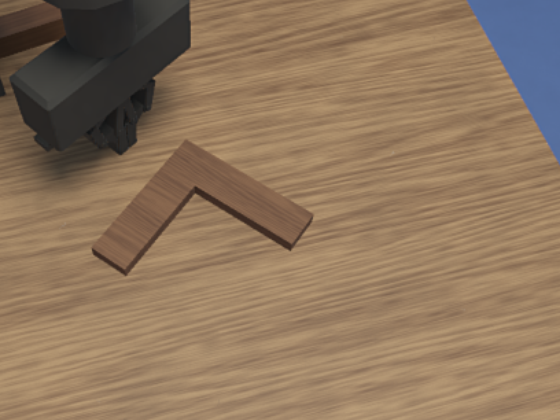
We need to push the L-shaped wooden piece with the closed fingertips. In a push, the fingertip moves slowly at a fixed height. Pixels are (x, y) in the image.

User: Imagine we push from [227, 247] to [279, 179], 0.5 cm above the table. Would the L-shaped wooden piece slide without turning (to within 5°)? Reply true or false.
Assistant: false
